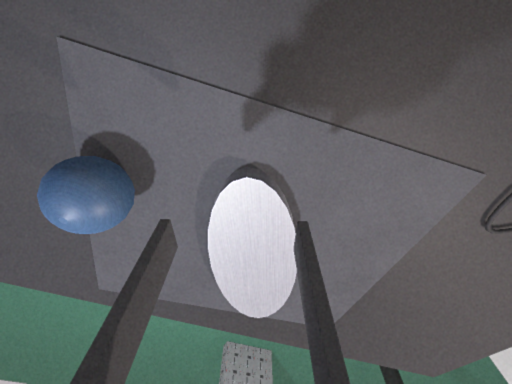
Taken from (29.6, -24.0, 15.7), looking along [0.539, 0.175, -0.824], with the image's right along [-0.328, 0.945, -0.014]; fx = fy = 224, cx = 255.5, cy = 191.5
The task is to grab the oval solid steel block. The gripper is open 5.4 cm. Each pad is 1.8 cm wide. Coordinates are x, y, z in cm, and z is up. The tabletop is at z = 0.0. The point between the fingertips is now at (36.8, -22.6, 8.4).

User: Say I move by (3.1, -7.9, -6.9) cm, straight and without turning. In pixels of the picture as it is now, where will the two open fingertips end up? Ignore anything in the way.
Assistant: (88, 165) and (163, 166)

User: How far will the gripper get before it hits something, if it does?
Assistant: About 7.2 cm

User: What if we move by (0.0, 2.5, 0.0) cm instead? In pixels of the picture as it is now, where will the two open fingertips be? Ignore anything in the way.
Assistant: (228, 245) and (343, 247)

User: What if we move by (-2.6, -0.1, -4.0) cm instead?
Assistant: (203, 145) and (304, 146)
